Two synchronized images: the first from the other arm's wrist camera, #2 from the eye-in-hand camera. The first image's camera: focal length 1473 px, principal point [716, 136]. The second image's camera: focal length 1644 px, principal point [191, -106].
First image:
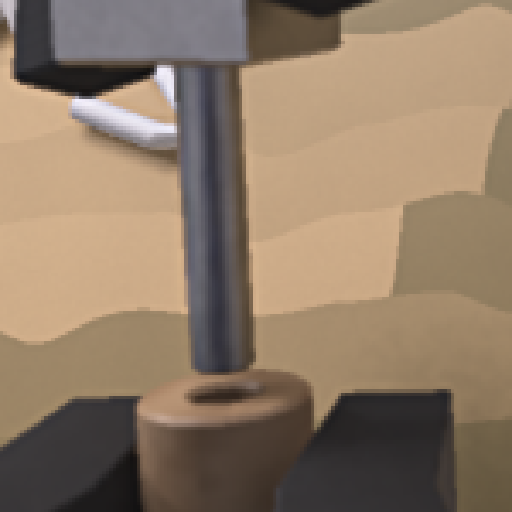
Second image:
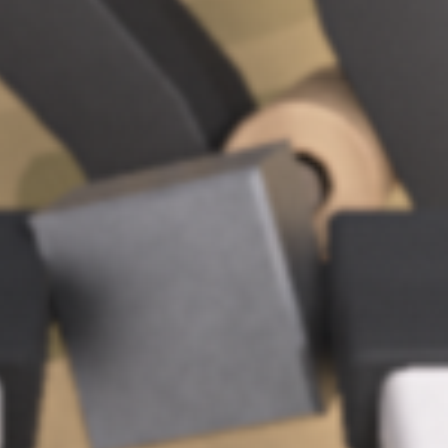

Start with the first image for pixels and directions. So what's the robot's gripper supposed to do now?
It's lined up and straight, so slide it straight in.
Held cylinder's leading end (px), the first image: [223, 368]
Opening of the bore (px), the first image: [225, 392]
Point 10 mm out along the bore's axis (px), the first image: [218, 268]
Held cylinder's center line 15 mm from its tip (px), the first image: [213, 180]
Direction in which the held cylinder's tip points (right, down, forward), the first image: [0.01, 0.99, 0.14]
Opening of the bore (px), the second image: [297, 184]
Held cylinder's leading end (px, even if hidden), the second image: [292, 189]
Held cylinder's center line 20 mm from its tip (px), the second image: [230, 255]
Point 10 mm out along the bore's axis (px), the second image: [269, 213]
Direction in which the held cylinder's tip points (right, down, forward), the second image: [0.27, -0.05, 0.96]
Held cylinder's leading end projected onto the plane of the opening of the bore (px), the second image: [297, 183]
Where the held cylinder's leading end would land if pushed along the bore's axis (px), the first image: [224, 392]
